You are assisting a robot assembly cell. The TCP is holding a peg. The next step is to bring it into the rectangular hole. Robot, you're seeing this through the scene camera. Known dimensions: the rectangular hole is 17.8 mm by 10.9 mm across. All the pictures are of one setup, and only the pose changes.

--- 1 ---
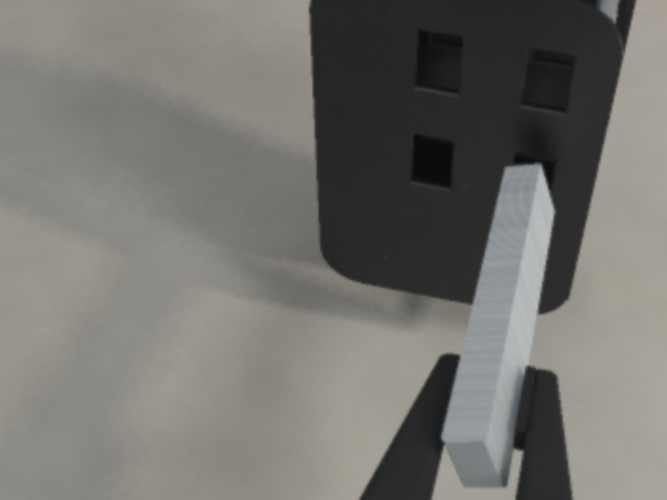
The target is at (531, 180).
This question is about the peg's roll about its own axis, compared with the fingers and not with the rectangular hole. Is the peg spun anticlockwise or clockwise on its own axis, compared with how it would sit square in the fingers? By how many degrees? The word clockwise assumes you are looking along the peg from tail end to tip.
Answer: 18° anticlockwise

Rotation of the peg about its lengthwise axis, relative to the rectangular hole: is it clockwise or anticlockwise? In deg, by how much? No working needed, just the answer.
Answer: 20° anticlockwise

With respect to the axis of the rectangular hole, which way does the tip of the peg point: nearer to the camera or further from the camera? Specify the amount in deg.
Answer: 4° further

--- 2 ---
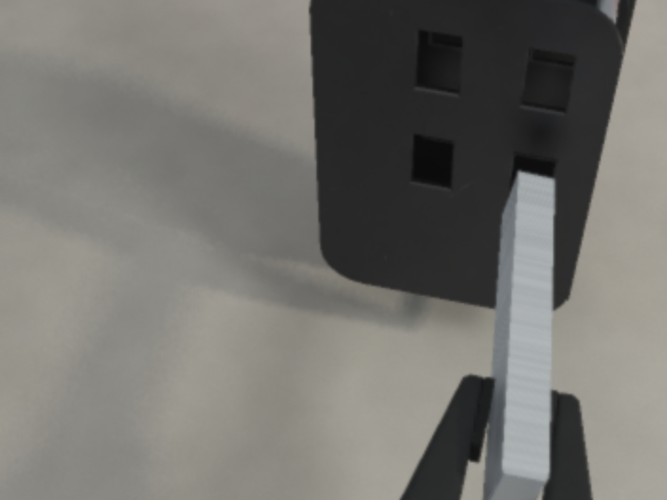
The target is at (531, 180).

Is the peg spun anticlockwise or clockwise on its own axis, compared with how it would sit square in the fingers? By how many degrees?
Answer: 9° clockwise

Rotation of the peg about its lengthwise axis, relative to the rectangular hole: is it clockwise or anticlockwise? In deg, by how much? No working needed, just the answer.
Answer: 9° clockwise

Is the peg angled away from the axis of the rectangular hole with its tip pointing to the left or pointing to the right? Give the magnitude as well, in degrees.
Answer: 6° left

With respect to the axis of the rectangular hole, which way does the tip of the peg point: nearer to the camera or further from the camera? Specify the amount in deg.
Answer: 1° further

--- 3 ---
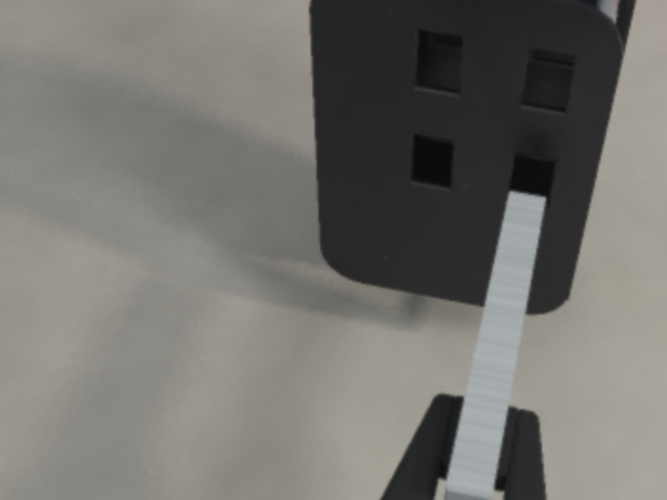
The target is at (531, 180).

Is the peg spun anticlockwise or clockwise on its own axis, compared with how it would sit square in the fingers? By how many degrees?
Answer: 0°

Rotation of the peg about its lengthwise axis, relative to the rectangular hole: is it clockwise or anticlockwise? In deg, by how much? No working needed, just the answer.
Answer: 0°

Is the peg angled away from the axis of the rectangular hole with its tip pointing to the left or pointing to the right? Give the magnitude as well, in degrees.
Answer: 0°

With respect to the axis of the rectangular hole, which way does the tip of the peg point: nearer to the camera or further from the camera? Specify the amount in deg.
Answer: 0°

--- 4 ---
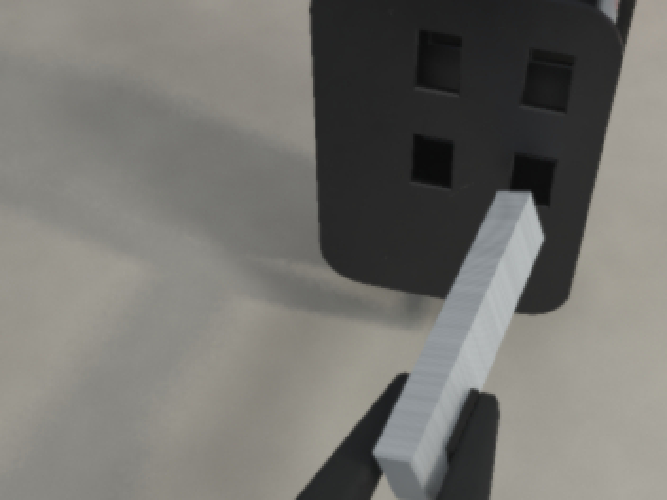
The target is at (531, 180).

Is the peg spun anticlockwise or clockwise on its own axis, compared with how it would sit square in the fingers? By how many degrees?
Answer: 11° anticlockwise

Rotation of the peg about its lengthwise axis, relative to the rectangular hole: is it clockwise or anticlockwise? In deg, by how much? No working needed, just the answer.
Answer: 20° anticlockwise

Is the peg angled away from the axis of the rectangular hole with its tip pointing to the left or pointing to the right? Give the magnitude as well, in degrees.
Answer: 9° right

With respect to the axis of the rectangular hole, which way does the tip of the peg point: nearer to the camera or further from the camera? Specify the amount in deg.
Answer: 0°

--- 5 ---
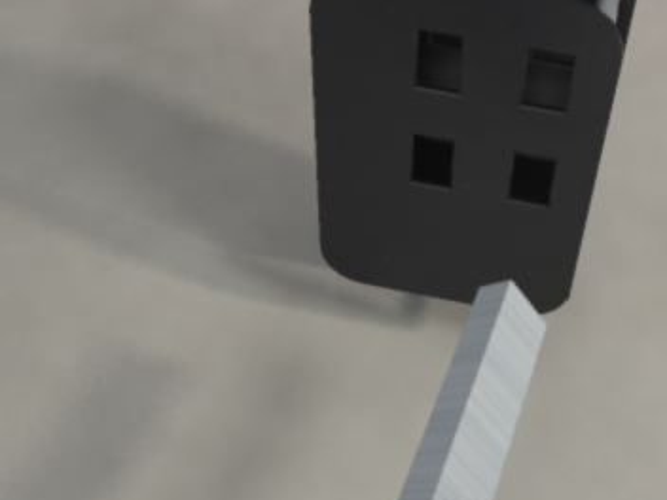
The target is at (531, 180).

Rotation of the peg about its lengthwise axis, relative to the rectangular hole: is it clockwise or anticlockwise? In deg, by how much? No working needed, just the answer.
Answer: 39° anticlockwise

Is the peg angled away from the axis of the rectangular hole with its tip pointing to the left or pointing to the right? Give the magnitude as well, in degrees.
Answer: 6° right

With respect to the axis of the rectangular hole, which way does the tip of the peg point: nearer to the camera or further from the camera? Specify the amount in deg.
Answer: 0°

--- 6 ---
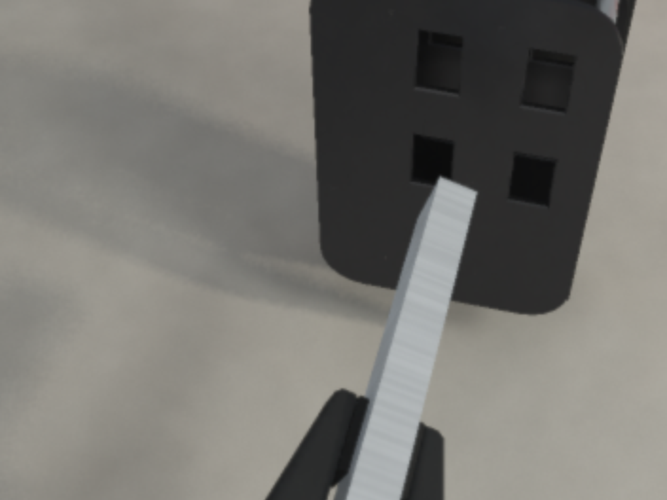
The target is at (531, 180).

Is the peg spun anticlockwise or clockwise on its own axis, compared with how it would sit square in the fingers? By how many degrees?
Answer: 6° anticlockwise

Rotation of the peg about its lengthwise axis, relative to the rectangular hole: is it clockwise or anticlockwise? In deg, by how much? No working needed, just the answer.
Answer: 17° clockwise

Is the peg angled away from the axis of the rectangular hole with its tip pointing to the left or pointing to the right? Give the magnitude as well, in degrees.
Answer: 0°

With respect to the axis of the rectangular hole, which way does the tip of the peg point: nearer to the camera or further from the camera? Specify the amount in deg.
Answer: 0°

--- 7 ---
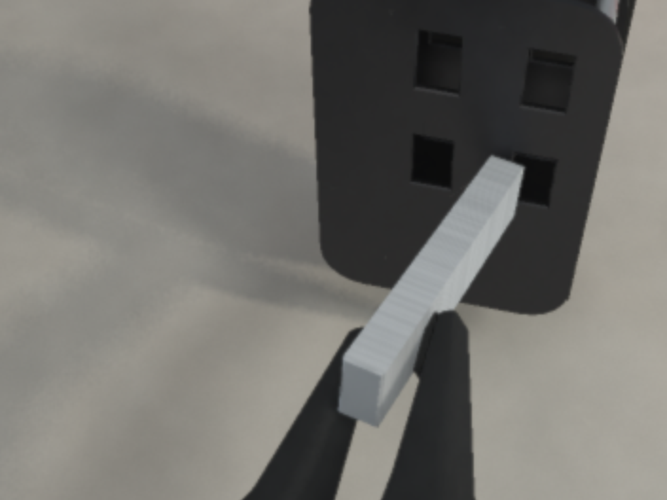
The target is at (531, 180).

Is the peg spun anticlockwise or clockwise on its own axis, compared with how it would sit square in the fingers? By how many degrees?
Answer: 33° clockwise

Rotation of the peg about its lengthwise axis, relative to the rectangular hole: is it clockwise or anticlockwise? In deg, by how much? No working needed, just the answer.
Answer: 1° clockwise

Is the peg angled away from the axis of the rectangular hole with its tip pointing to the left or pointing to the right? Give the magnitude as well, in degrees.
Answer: 13° right

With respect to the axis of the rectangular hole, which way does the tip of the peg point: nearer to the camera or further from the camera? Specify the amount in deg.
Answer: 10° further

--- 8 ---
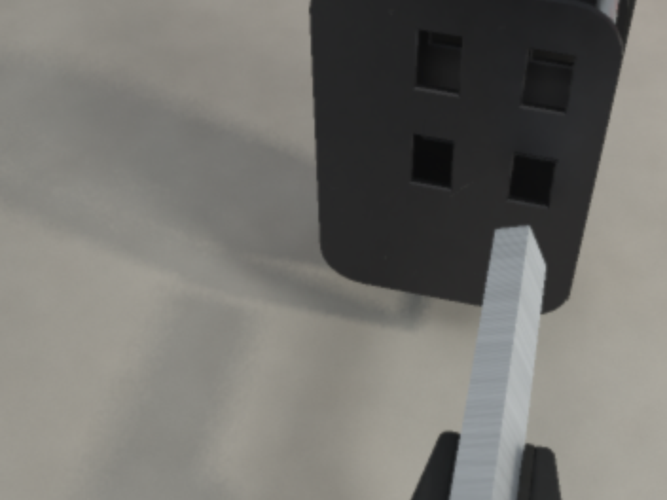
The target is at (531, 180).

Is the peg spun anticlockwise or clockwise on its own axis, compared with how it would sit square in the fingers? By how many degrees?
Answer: 22° anticlockwise

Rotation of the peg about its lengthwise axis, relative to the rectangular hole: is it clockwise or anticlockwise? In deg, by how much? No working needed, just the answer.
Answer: 22° anticlockwise

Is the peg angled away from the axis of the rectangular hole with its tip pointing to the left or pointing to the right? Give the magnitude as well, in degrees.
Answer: 2° left

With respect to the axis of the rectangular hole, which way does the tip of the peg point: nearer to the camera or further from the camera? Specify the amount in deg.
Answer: 1° nearer
